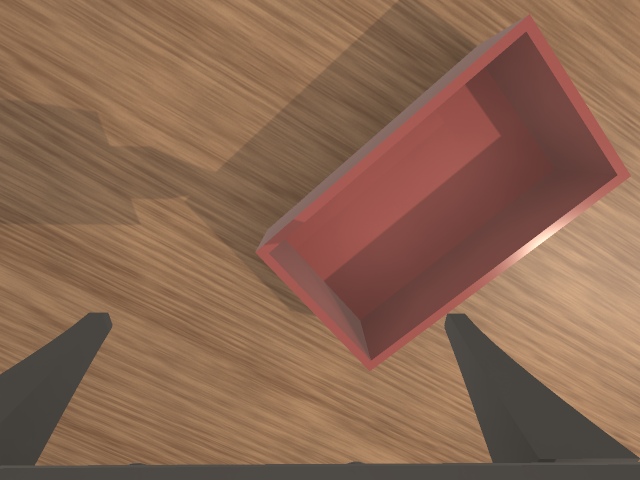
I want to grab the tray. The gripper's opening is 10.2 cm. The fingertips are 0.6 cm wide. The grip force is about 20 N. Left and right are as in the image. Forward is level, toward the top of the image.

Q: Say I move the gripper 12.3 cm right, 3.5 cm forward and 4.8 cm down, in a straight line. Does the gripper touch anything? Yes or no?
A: No

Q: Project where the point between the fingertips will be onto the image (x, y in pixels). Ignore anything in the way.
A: [585, 184]
